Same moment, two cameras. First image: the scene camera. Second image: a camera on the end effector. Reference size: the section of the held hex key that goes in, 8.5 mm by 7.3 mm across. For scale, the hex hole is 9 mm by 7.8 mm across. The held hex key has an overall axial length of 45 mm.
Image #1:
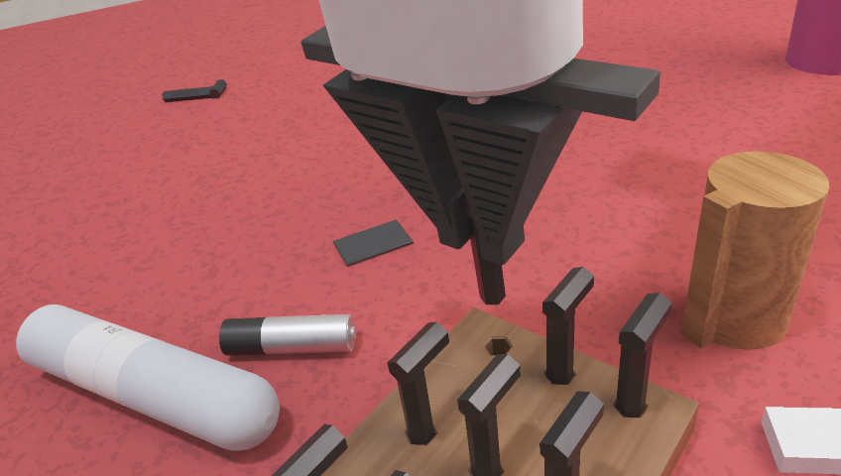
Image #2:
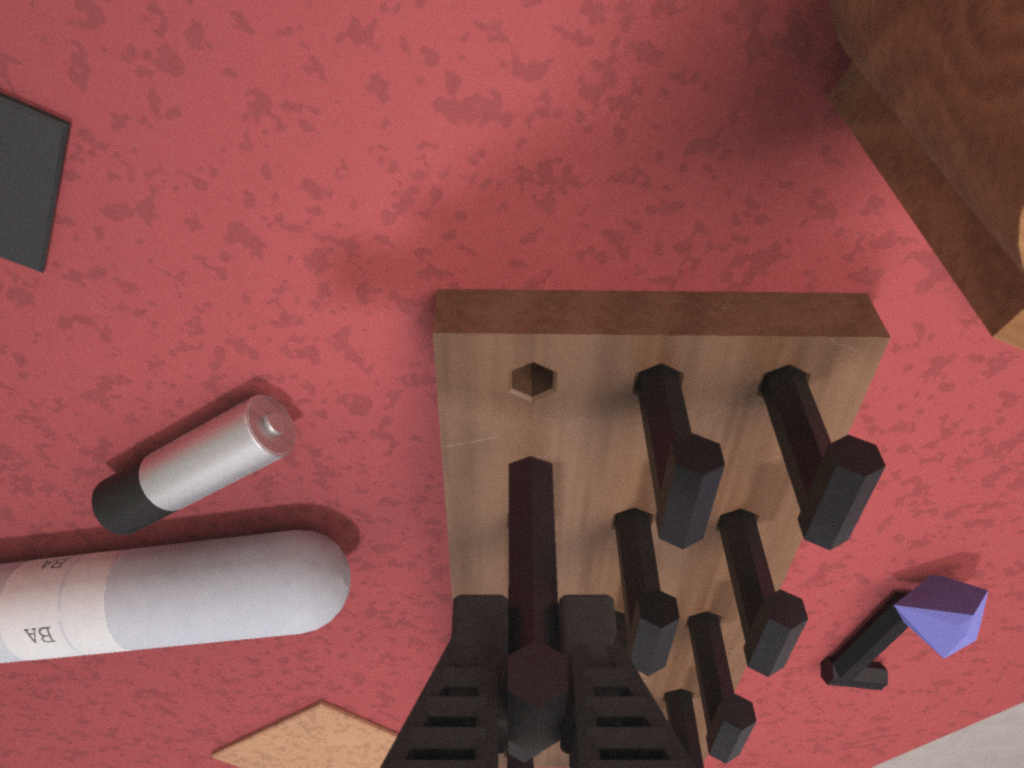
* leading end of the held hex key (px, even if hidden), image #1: x=492, y=297
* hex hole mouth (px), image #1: x=497, y=345
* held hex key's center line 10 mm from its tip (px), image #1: x=489, y=275
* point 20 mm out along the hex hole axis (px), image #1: x=494, y=302
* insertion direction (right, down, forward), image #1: [0.12, 0.81, 0.58]
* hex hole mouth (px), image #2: x=532, y=382
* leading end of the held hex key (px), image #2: x=530, y=468
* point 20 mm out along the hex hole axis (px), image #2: x=534, y=462
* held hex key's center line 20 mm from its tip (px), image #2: x=532, y=575
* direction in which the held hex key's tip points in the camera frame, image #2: [0.00, -0.75, 0.66]
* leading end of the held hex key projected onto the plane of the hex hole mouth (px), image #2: x=528, y=381
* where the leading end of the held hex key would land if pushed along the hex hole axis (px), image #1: x=496, y=344
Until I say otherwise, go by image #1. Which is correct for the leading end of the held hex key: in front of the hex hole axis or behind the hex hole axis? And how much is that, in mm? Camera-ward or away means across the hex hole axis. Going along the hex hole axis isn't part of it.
0.6 mm behind
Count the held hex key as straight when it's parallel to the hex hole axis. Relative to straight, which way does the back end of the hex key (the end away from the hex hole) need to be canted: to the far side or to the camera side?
Far side
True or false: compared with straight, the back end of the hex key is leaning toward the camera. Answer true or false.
true
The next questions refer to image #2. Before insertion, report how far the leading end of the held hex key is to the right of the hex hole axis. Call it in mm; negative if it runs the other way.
-0.7
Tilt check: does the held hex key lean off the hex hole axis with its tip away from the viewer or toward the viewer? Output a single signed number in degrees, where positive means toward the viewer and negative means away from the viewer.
5
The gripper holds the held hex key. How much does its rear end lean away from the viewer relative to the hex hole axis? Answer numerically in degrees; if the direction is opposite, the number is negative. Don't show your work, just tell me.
5
